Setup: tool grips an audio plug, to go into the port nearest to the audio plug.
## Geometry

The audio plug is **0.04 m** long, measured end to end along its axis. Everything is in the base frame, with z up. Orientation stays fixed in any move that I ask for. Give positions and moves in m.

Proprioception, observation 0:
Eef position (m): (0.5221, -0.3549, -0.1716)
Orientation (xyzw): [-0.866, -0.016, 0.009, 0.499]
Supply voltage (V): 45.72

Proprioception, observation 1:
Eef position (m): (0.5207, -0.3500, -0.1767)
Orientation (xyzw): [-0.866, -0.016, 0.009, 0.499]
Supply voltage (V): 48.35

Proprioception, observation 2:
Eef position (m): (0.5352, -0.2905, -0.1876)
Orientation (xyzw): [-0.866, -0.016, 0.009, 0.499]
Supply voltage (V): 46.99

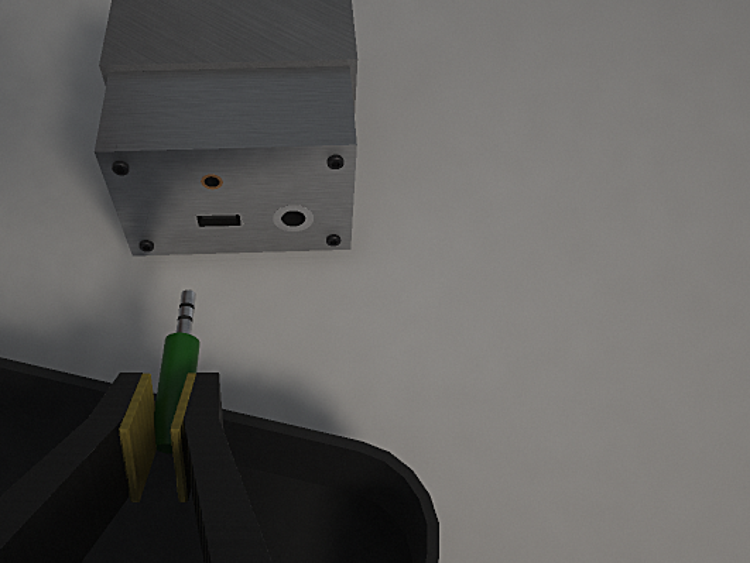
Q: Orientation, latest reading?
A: [-0.866, -0.016, 0.009, 0.499]
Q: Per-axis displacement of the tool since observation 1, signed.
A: (0.0145, 0.0595, -0.0109)
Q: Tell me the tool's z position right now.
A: -0.1876 m
